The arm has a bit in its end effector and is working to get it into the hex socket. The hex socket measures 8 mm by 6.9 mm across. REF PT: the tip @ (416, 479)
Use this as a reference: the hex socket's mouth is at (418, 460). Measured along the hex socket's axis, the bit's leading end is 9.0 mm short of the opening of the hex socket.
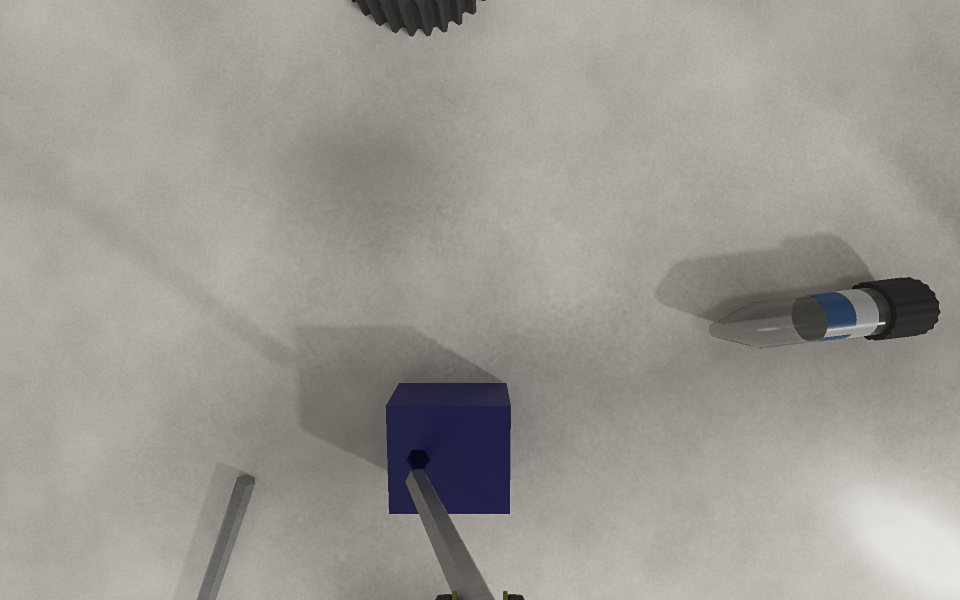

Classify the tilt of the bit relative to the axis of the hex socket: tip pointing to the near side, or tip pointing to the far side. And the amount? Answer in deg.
12° to the far side
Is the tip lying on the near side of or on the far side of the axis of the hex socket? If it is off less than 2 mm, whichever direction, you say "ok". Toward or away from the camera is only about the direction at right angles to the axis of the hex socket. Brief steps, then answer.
Tip at (416, 479), hex socket at (418, 460)
Gap along the axis ≈ 9.0 mm
Pushed straight in, it lands at (420, 464)
Its miss has a component of 3.6 px to the far side
Scale that way ≈ 2.77 px/mm
Offset = 3.6 / 2.77 = 1.3 mm
Final answer: ok
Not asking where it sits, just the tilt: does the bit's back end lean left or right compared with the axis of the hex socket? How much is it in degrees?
17° right
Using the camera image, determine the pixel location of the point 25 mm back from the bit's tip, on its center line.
(434, 517)
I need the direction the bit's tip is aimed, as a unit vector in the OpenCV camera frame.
[-0.33, 0.00, 0.94]
